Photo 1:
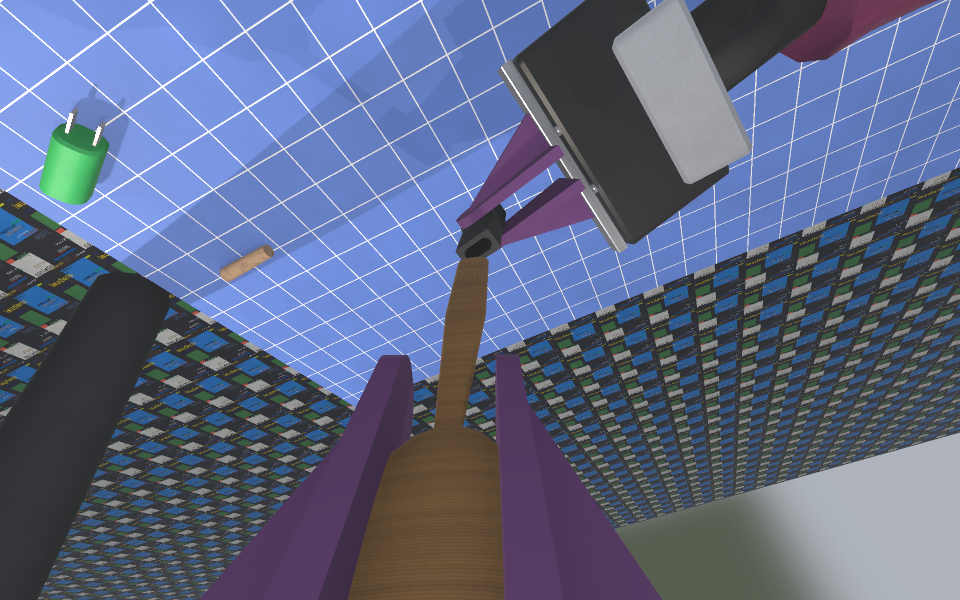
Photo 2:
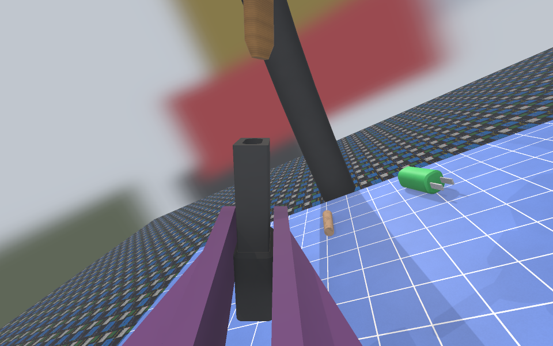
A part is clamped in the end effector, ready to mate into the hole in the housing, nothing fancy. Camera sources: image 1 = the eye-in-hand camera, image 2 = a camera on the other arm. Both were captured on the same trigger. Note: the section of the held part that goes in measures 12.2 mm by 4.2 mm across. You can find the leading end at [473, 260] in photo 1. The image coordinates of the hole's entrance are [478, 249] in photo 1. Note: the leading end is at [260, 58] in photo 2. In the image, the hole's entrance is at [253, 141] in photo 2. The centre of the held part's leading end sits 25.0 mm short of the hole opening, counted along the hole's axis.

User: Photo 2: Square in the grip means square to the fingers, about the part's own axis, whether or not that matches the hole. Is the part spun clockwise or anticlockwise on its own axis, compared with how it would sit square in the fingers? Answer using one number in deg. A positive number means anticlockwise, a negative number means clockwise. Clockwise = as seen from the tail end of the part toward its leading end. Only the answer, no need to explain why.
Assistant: 7

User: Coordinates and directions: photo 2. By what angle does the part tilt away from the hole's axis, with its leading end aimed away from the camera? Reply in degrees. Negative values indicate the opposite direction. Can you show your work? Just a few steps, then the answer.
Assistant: If it were straight, the part would be seen about 100° from end-on
It's seen about 98° from end-on
Its tail end leans 100 - 98 = 2° nearer to the camera, so its leading end points further from the camera
Answer: 2

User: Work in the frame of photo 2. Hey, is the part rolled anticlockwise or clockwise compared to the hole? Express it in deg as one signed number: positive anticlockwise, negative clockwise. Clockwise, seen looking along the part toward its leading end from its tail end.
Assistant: -29

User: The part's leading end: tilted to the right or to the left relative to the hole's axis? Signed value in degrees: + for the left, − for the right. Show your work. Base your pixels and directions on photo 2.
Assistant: Leading end at [260, 58]
10 mm back along its center line: [259, 20]
If it were straight, that would be at [259, 20]
The difference has a component of 0.1 px to the left
At about 3.49 px/mm, that's 0.1 / 3.49 = 0.0 mm
Its tail end leans asin(0.0 / 10) = 0° that way
Answer: 0

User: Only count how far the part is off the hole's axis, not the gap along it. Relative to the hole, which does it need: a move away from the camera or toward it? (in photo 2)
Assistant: away

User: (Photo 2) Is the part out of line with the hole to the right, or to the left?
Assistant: right

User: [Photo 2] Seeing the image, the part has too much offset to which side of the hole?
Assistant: The right
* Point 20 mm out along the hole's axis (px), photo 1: [474, 264]
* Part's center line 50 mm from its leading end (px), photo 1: [465, 314]
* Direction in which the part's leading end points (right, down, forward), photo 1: [0.04, -0.41, 0.91]
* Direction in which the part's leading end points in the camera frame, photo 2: [0.00, 0.96, 0.30]
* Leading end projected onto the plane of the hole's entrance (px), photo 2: [261, 142]
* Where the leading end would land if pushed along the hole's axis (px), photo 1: [478, 241]
